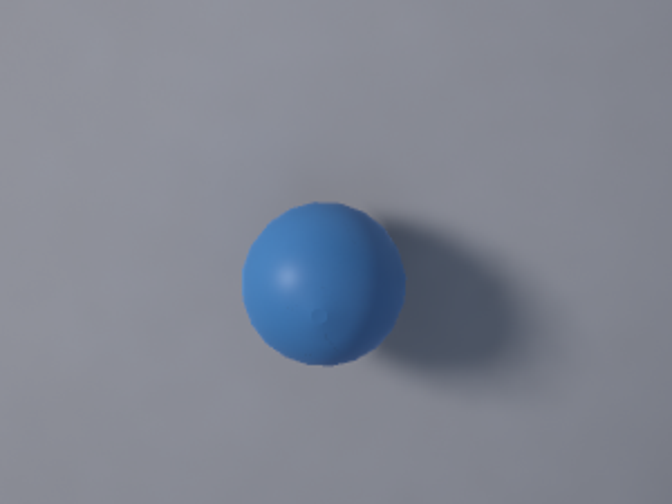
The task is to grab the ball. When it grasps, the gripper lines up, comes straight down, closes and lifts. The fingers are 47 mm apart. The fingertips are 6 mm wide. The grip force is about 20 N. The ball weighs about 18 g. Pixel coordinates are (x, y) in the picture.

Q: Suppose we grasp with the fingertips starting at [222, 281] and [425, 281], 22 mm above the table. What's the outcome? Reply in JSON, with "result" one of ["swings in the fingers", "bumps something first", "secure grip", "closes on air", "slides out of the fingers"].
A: {"result": "secure grip"}
